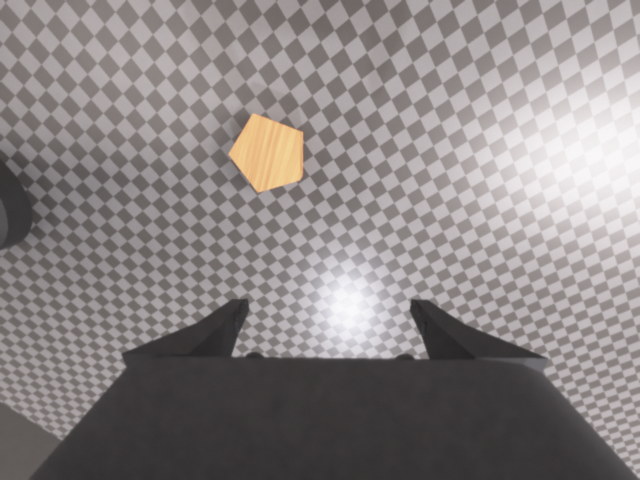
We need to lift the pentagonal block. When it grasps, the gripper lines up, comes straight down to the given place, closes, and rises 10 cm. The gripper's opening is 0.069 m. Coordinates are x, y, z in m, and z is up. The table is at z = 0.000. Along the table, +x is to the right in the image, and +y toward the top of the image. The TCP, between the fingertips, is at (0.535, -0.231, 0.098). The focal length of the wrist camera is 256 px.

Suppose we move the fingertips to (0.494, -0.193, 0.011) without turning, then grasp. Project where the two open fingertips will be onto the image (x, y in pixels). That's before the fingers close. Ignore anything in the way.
(220, 181) and (320, 180)

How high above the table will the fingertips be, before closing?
0.011 m

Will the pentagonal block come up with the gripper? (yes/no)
yes

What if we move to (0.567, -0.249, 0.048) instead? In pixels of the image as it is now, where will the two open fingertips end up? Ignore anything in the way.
(323, 281) and (433, 281)

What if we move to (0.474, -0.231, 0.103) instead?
(102, 308) and (264, 309)

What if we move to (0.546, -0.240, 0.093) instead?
(278, 315) and (429, 315)

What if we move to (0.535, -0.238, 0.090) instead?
(255, 306) and (403, 307)

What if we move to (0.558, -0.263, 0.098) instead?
(303, 361) and (450, 363)

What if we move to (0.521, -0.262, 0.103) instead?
(222, 366) and (373, 368)

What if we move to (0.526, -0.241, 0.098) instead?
(232, 321) and (387, 323)

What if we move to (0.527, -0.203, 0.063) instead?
(246, 219) and (380, 218)
